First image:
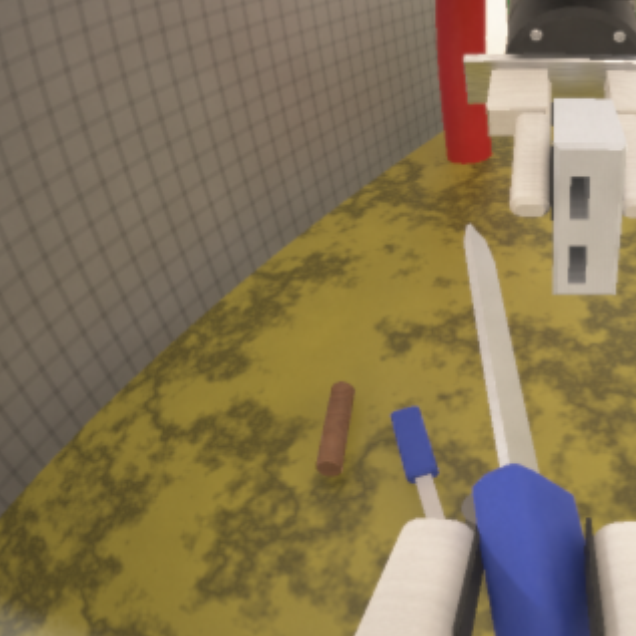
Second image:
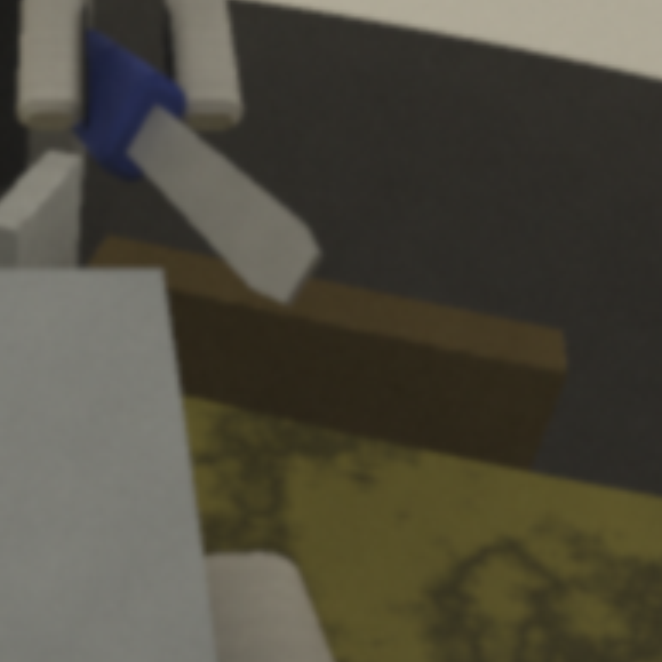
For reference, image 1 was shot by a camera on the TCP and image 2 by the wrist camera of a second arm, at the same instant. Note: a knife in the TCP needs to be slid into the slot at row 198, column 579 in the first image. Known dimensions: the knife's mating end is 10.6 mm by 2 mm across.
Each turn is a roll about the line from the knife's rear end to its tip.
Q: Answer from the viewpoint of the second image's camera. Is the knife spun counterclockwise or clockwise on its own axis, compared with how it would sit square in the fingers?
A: clockwise
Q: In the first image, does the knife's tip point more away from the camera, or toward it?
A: away
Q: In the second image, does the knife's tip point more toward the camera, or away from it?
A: toward
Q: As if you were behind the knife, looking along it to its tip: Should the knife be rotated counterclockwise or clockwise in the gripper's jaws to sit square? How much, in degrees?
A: 31° clockwise
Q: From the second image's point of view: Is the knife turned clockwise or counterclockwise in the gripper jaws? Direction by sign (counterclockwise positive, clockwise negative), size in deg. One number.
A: -31
